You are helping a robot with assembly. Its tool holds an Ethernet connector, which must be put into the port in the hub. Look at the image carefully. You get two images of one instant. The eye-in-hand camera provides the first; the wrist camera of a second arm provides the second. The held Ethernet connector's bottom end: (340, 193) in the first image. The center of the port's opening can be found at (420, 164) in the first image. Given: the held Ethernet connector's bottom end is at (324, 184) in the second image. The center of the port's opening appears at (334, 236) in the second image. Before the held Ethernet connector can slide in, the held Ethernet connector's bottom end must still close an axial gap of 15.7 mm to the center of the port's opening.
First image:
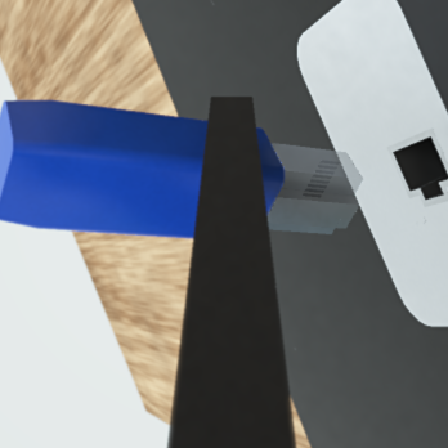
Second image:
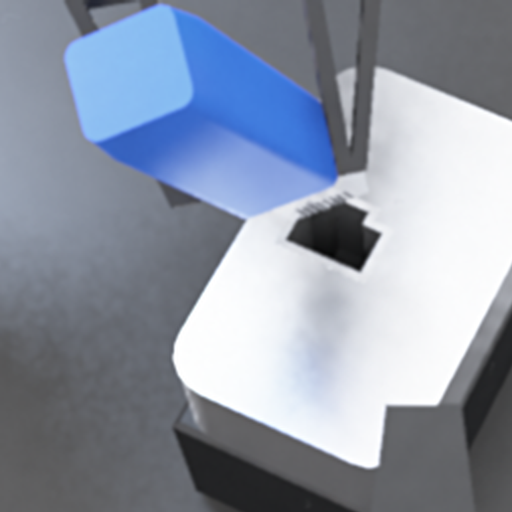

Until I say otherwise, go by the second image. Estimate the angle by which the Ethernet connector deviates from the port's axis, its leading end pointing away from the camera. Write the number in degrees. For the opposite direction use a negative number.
17
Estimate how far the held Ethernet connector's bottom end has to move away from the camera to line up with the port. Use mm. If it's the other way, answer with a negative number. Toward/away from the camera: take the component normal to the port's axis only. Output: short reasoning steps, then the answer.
The second image: leading end at (324, 184), port at (334, 236)
The first image: leading end at (340, 193), port at (420, 164)
Let g be the gap along the axis, d the offset away from the second image's camera, and s the offset to the right in the second image
s ≈ -0.6 mm
In the second image it looks 7.0 mm out along the axis: 0.5 g + 0.87 d = 7.0
In the first image it looks 13.2 mm out along the axis: 0.84 g - 0.26 d + 0.47 s = 13.2
Solving: g = 15.7 mm, d = -1.0 mm
So: 1.0
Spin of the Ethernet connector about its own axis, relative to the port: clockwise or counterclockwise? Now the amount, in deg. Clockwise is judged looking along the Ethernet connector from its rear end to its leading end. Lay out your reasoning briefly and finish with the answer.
Across its leading end, its midline runs from (287, 198) to (363, 169)
Matched to the port, that would run from (288, 170) to (361, 197)
So it's rolled about 38° counterclockwise
So: counterclockwise, 38°
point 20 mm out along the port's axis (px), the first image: (320, 210)
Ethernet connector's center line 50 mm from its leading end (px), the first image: (27, 162)
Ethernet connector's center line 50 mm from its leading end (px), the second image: (146, 83)
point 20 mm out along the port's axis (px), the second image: (326, 159)
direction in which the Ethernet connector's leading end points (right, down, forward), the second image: [0.32, -0.03, 0.95]
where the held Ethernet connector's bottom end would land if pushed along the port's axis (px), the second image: (330, 242)
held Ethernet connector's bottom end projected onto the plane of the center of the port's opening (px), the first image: (417, 158)
